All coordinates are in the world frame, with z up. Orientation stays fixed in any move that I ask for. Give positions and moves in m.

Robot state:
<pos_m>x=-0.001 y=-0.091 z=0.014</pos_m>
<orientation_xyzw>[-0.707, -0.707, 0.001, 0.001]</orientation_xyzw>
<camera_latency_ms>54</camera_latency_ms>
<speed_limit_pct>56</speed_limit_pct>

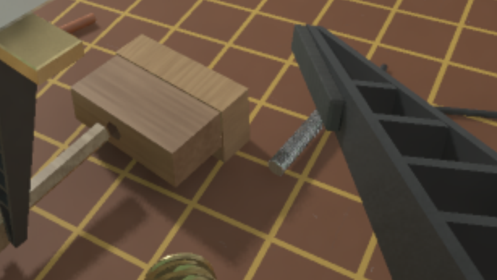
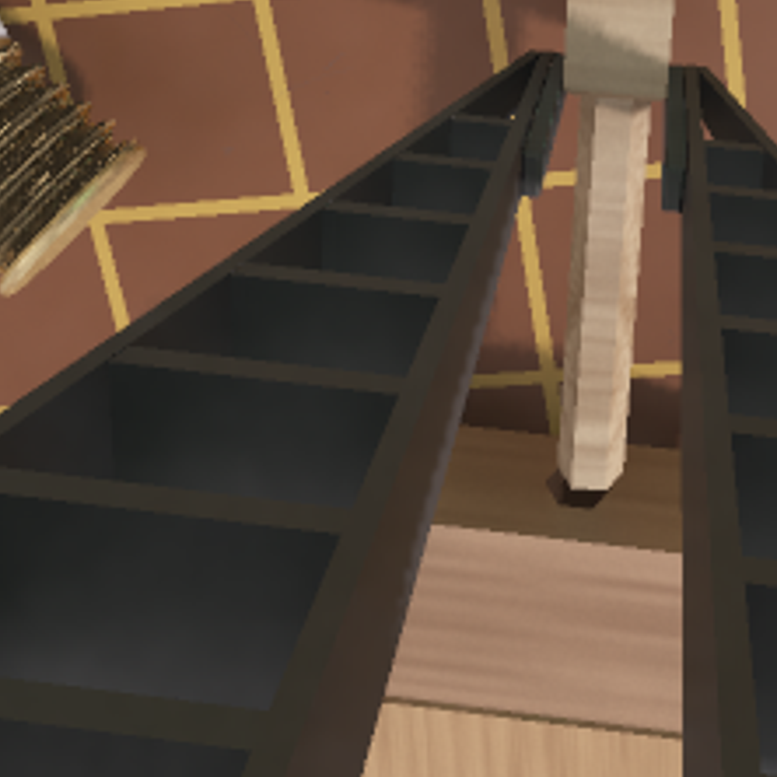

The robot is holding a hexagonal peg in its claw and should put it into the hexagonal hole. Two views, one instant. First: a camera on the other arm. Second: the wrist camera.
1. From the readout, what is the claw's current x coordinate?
-0.001
